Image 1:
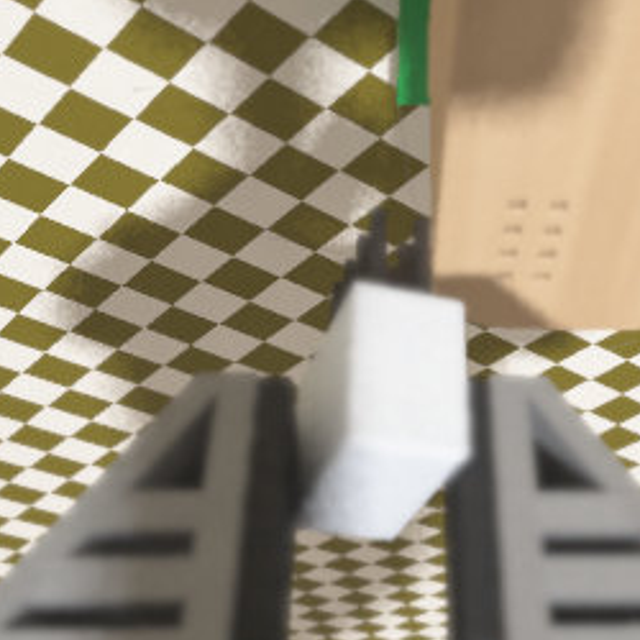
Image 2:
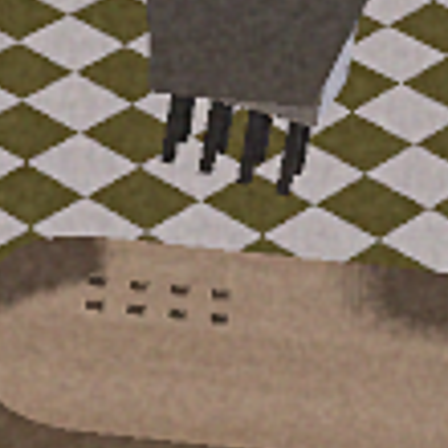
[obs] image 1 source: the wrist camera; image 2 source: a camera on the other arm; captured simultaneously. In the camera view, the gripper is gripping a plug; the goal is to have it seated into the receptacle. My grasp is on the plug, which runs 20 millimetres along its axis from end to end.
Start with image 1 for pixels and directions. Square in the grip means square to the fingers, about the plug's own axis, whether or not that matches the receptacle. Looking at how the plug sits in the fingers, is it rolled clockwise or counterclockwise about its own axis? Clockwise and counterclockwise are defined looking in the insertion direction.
clockwise

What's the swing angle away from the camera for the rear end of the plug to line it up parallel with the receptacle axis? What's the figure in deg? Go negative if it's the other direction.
0.0

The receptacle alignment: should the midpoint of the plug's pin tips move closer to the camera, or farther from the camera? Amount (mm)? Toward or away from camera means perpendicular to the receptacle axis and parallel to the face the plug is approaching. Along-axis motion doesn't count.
farther, 6.3 mm

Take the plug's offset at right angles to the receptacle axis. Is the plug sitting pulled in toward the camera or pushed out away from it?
Pulled in toward the camera, 6.3 mm.

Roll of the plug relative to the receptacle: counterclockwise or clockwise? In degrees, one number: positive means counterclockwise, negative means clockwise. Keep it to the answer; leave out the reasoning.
-17.3

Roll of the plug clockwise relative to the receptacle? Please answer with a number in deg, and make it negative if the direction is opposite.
17.3

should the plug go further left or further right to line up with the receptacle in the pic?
further right
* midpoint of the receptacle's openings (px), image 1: (529, 243)
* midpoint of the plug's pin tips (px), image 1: (378, 255)
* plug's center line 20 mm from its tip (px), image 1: (373, 494)
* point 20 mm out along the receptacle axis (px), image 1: (548, 456)
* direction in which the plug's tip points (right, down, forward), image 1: [-0.03, -0.76, 0.65]
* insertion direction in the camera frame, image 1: [-0.03, -0.76, 0.65]
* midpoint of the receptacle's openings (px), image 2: (156, 298)
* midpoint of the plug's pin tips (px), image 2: (231, 165)
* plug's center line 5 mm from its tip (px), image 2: (240, 115)
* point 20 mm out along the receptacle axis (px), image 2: (189, 91)
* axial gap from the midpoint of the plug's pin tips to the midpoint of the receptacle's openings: 5.2 mm
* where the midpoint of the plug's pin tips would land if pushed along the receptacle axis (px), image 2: (222, 216)
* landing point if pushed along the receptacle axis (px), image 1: (380, 204)
